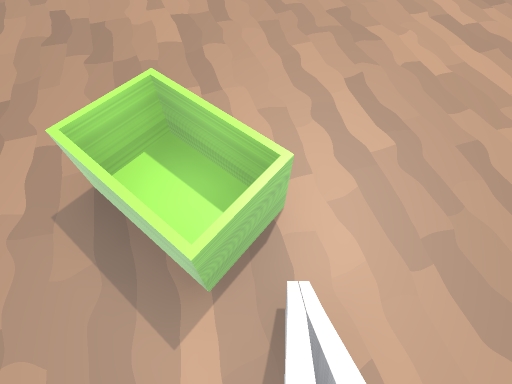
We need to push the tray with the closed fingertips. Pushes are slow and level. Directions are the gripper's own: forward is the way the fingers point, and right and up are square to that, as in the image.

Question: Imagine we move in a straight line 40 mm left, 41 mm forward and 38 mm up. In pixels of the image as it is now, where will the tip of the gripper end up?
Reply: (214, 191)

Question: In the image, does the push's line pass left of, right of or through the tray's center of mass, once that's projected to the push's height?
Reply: Right of it

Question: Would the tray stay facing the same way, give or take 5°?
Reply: No.
